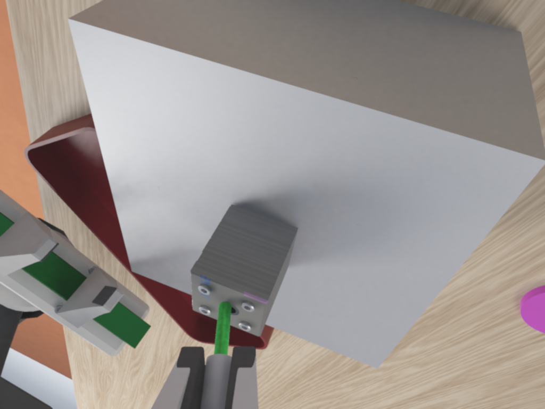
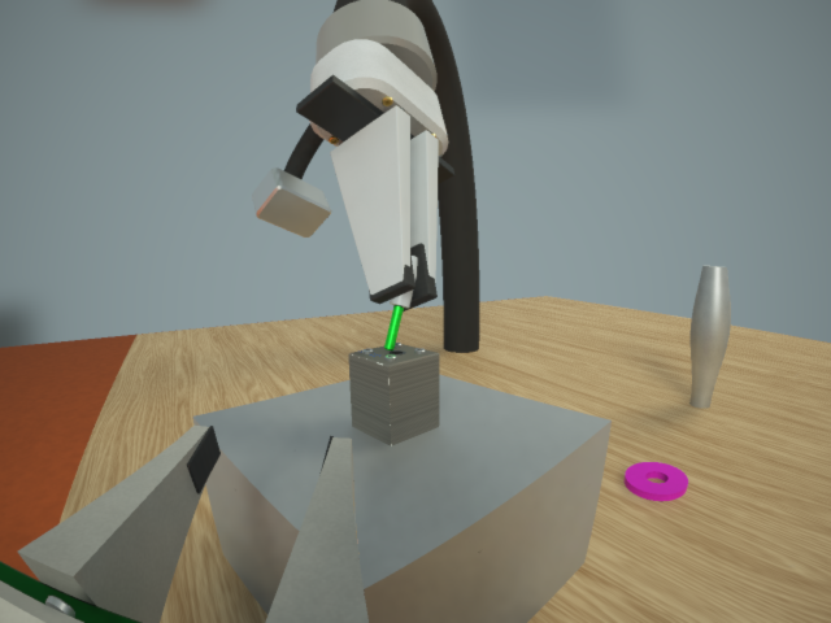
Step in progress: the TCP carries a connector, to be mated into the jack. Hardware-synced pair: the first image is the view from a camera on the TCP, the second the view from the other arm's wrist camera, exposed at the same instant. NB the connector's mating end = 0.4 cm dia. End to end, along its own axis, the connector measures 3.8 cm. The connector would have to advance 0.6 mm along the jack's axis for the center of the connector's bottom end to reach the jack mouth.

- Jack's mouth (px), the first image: [229, 309]
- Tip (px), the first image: [225, 303]
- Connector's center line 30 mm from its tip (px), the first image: [216, 404]
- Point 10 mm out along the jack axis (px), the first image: [216, 336]
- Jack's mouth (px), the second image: [397, 352]
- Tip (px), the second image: [388, 350]
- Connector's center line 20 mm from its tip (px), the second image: [400, 300]
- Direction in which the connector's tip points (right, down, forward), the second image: [-0.23, 0.97, -0.09]
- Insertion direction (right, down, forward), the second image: [0.01, 0.99, 0.16]
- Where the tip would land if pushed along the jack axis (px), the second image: [388, 351]
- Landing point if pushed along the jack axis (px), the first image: [226, 301]

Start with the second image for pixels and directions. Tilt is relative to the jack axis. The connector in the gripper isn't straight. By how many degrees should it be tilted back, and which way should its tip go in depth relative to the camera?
14°, tip away from the camera

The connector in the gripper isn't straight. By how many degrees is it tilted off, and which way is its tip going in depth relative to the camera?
14°, tip toward the camera

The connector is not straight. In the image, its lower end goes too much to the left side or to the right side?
left

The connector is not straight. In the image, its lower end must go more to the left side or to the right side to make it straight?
right

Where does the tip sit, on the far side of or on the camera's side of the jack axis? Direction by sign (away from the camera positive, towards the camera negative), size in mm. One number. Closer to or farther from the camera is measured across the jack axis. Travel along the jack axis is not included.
1.9

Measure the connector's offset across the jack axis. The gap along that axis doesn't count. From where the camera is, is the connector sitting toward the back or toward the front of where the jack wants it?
back
